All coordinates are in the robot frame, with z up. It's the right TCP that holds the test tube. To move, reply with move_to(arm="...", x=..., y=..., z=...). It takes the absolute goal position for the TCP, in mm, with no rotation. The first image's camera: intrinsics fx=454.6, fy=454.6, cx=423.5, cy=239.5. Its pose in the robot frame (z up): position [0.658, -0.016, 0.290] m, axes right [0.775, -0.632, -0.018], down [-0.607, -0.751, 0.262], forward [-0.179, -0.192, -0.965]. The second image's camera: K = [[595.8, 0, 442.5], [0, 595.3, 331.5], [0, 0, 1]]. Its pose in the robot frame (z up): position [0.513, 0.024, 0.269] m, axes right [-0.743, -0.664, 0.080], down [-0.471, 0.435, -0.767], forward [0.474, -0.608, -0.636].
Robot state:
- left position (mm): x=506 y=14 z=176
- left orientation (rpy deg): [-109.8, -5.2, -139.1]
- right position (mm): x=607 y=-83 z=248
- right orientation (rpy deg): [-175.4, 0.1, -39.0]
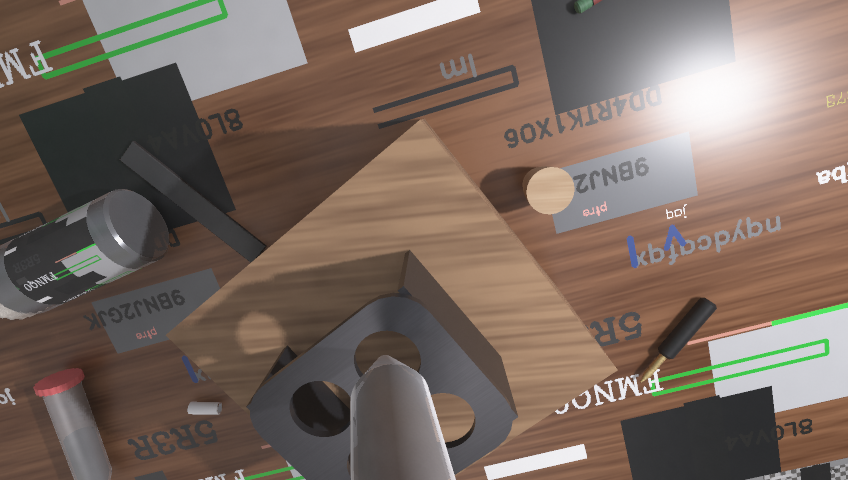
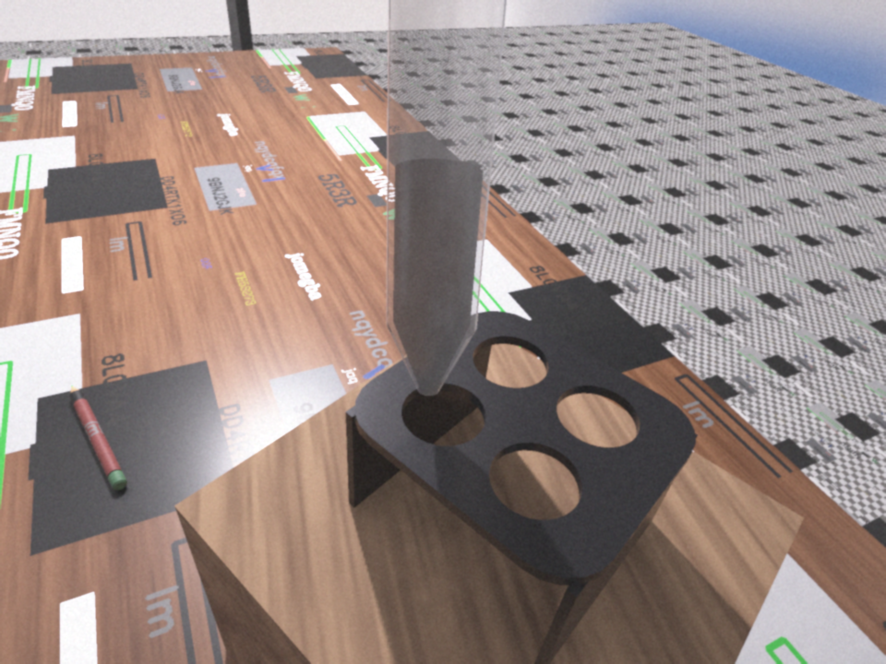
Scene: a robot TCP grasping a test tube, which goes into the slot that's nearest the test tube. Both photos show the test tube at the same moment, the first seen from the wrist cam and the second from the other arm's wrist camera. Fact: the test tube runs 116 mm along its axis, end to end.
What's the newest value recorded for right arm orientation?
[-175.4, 0.1, -39.0]
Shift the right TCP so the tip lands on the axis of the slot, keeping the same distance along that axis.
move_to(arm="right", x=603, y=-87, z=248)
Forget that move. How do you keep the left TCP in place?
move_to(arm="left", x=506, y=14, z=176)
